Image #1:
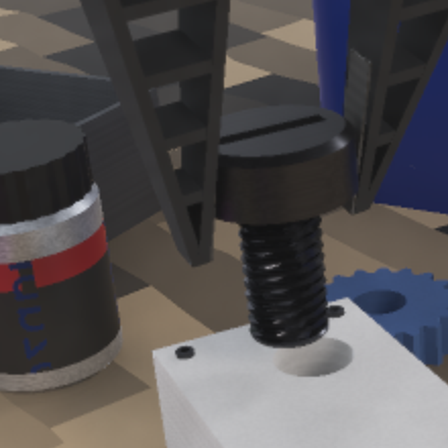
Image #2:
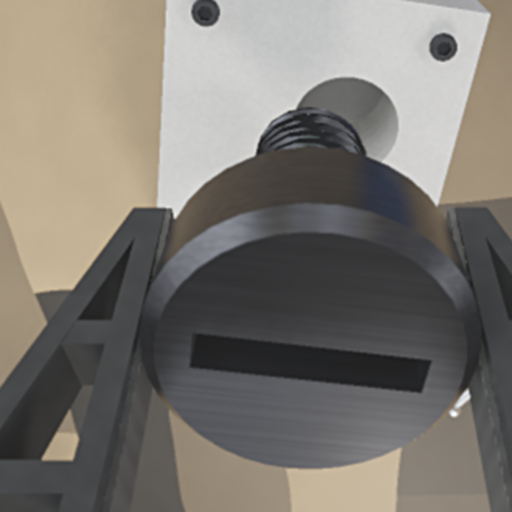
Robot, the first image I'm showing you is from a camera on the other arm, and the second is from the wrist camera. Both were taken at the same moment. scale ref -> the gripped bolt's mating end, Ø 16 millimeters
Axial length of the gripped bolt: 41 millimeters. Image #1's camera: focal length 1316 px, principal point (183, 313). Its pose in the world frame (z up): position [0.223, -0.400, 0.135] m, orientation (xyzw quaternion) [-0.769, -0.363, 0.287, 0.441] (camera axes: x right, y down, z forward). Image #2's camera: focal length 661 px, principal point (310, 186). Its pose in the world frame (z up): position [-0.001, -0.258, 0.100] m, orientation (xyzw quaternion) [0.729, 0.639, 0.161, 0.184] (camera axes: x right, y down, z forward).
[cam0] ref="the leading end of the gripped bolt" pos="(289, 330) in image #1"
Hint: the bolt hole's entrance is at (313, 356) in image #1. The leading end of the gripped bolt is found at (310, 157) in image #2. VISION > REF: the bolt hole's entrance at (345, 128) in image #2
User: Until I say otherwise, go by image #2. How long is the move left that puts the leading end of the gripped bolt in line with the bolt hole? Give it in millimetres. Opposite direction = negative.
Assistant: -5.4
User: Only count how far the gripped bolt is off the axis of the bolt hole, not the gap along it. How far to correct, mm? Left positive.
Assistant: -5.4 mm
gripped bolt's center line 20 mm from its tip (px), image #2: (310, 232)
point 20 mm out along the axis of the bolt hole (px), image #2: (352, 191)
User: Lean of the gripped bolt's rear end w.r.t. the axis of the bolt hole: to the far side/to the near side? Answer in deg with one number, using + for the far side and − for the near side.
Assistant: 0
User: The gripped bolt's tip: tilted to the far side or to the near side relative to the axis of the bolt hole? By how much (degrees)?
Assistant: 0 deg
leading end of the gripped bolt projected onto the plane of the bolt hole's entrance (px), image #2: (310, 133)
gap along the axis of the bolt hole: 8.1 mm
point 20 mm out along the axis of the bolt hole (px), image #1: (305, 266)
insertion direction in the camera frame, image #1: [0.12, 0.89, 0.45]
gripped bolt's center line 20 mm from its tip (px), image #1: (280, 237)
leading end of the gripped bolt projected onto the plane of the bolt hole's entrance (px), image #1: (293, 366)
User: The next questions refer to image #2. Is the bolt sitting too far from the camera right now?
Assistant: Yes
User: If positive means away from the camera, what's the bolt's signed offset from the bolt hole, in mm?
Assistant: +0.6 mm
